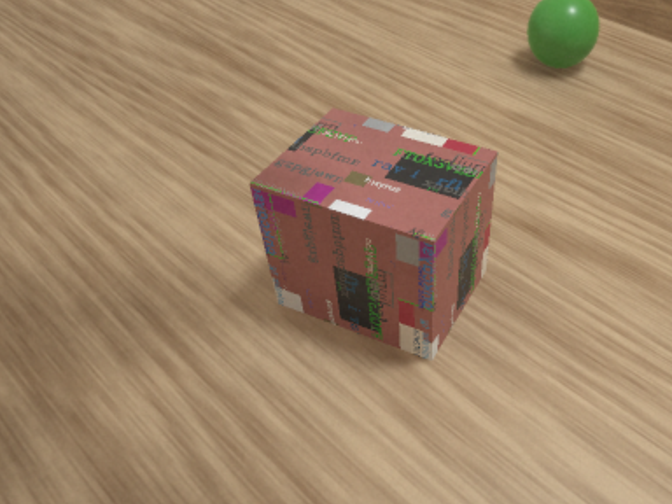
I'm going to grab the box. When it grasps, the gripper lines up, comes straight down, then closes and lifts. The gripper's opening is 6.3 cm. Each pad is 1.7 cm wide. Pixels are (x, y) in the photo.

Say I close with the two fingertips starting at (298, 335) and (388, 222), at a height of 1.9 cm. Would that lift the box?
No.
